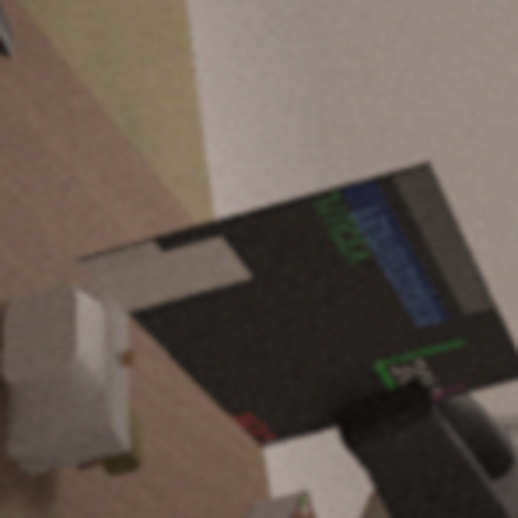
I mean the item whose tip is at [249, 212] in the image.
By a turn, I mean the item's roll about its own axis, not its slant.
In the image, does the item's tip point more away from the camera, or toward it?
Toward

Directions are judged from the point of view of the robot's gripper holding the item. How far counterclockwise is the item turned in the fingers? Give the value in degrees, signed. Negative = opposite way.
9

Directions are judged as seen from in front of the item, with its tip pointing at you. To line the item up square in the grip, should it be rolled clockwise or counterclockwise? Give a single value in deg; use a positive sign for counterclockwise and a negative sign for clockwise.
9
